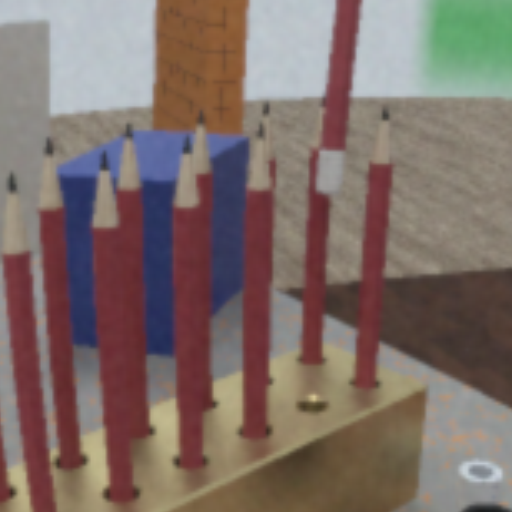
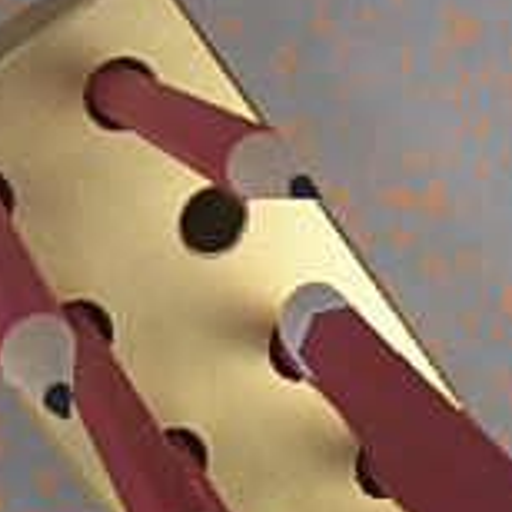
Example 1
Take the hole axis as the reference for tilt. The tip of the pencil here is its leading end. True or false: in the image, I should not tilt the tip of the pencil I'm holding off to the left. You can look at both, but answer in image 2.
False
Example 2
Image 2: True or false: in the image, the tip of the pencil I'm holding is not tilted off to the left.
True
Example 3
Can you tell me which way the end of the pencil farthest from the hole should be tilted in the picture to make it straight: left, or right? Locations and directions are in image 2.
Right
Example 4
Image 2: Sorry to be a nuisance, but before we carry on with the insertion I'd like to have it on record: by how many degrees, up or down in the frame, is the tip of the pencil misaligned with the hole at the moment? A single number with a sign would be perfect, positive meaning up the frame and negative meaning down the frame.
-4°
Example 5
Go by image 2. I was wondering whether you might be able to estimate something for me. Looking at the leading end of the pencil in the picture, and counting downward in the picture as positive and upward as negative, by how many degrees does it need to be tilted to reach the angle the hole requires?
-4°
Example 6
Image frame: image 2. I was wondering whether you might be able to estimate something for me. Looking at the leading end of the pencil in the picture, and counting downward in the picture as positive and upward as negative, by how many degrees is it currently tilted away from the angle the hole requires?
+4°
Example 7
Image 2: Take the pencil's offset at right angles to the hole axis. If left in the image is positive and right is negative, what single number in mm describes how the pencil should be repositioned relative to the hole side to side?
-7 mm
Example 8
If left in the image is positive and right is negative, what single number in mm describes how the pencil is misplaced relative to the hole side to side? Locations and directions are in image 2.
+7 mm
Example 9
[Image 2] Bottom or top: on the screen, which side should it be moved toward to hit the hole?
bottom
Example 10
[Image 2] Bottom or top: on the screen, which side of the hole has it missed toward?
top
